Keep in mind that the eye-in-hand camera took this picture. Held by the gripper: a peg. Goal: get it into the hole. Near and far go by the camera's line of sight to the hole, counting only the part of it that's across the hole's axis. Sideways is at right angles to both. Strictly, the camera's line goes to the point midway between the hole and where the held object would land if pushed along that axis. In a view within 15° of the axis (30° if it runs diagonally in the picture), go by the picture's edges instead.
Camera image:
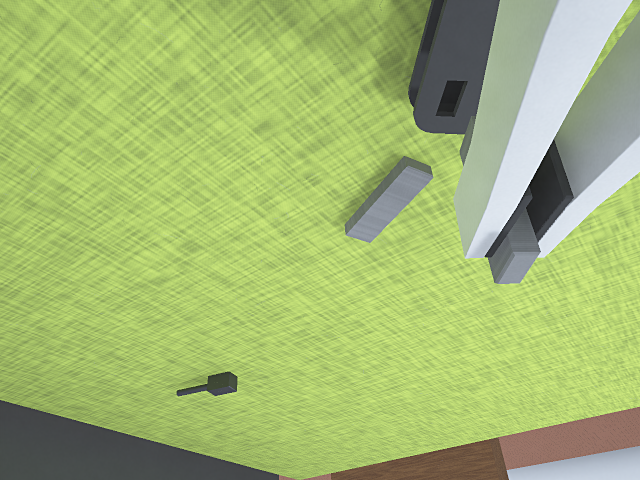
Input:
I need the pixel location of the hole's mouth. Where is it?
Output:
(451, 99)

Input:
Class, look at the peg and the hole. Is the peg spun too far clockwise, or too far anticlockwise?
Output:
anticlockwise

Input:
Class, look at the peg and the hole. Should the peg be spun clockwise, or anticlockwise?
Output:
clockwise

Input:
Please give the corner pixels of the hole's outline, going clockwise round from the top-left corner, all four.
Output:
(447, 80), (468, 81), (454, 116), (435, 116)

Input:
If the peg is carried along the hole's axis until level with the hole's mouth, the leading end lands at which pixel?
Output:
(460, 90)

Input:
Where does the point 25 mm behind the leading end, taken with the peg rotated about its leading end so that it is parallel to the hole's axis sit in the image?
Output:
(494, 185)

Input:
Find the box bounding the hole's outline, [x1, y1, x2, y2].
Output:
[435, 80, 468, 116]

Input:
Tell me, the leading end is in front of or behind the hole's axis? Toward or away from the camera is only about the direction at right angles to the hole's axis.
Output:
In front

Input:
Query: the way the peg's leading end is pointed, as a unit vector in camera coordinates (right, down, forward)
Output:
[-0.02, -0.81, 0.58]

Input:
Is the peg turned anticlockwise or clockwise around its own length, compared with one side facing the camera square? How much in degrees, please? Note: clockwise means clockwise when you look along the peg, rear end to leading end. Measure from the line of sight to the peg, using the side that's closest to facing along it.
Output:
27° clockwise

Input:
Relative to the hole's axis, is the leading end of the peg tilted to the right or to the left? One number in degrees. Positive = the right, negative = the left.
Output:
2

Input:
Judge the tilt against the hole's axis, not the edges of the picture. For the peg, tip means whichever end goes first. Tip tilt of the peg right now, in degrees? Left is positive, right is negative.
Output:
-2°

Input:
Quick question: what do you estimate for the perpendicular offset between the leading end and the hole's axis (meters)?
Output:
0.0045
